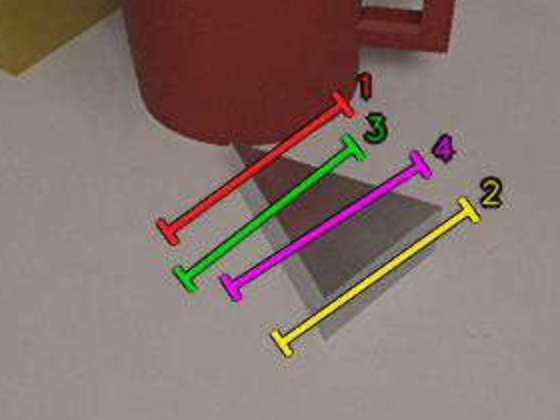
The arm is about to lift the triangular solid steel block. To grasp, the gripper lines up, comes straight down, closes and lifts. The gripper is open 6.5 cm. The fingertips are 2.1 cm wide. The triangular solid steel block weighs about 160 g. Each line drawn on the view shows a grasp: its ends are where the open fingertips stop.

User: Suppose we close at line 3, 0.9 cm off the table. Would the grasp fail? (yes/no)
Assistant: no
